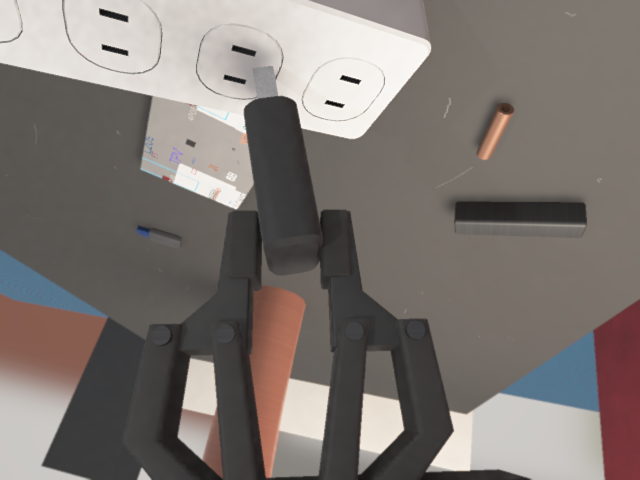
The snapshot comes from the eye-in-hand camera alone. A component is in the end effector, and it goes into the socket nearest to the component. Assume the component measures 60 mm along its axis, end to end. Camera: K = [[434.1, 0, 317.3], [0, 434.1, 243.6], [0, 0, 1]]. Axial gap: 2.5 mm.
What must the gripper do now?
Swing the component's rear end 9° left, pivoting on its leading end. Turn it 20° clockwise, as seen from its rear end. Move the component 7.9 mm left and 3.2 mm toward the camera. Then guide it straight in.
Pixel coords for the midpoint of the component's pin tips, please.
[264, 81]
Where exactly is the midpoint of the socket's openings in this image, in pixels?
[239, 65]
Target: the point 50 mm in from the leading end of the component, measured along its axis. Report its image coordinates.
[289, 226]
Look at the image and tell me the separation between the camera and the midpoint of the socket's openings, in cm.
14.8 cm
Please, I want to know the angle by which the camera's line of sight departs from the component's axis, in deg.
51°
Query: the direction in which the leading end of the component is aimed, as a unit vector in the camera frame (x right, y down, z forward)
[-0.18, -0.93, 0.31]
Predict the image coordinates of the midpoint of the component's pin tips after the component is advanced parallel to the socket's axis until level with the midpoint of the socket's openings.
[264, 75]
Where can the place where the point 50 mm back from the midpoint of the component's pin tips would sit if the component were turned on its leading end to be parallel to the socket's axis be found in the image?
[262, 225]
